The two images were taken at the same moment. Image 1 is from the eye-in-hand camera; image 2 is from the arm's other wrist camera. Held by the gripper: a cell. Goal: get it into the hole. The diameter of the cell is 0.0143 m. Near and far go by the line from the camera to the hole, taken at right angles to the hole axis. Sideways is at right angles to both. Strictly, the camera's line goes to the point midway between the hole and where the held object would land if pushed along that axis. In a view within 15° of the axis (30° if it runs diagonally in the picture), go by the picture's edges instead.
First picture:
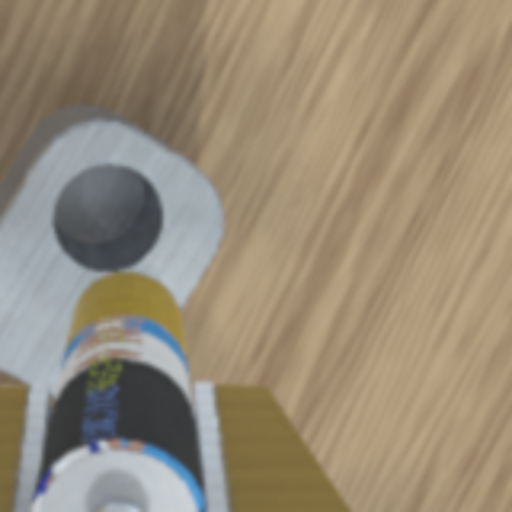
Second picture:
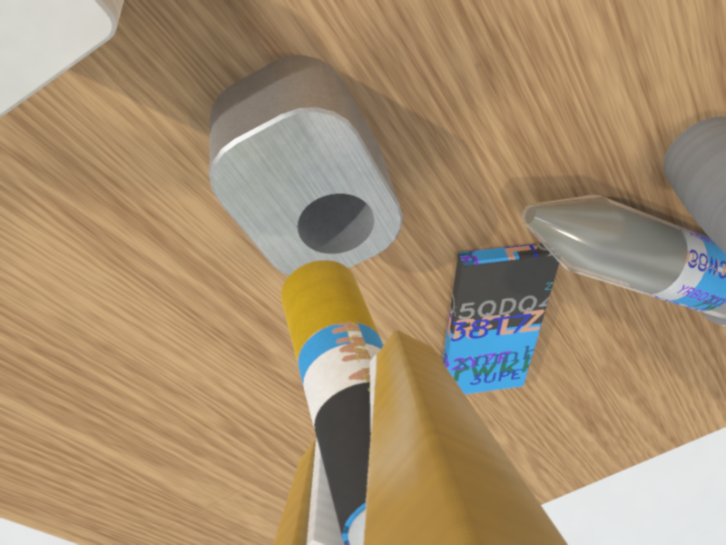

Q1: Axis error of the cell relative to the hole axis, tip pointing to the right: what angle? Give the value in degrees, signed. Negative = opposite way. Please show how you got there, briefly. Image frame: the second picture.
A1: Tip at (318,290)
30 mm back along its center line: (358,408)
If it were straight, that would be at (341,428)
The difference has a component of 20.7 px to the right
At about 6.6 px/mm, that's 20.7 / 6.6 = 3.1 mm
Its tail end leans asin(3.1 / 30) = 6° that way, so its tip points to the left
So: -6
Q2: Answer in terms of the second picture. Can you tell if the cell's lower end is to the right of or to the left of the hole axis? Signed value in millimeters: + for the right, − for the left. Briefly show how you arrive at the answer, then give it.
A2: Tip at (318,290), hole at (336,224)
Gap along the axis ≈ 24.8 mm
Pushed straight in, it lands at (305,209)
Its miss has a component of 27.3 px to the left
Scale that way ≈ 4.61 px/mm
Offset = 27.3 / 4.61 = 5.9 mm
So: -5.9
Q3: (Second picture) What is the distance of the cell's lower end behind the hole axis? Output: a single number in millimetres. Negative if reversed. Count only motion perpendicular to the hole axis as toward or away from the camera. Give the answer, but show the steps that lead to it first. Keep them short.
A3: The second picture: tip at (318,290), hole at (336,224)
The first picture: tip at (126,323), hole at (108,218)
Let g be the gap along the axis, d the offset away from the second picture's camera, and s the offset to the right in the second picture
s ≈ -5.9 mm
In the second picture it looks 11.3 mm out along the axis: 0.64 g + 0.77 d + 0.02 s = 11.3
In the first picture it looks -4.8 mm across the axis (right is positive): 0.99 d - 0.17 s = -4.8
Solving: g = 24.9 mm, d = -5.9 mm
So: -5.9
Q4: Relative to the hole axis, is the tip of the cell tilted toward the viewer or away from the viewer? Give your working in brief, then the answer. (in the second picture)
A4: If it were straight, the cell would be seen about 45° from end-on
It's seen about 39° from end-on
Its tail end leans 45 - 39 = 6° toward the viewer, so its tip points away from the viewer
So: Away
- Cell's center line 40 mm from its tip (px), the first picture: (120,466)
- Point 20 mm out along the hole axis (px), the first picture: (128,252)
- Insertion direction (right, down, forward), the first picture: [-0.14, -0.21, 0.97]
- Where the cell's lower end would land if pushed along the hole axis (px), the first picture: (103,271)
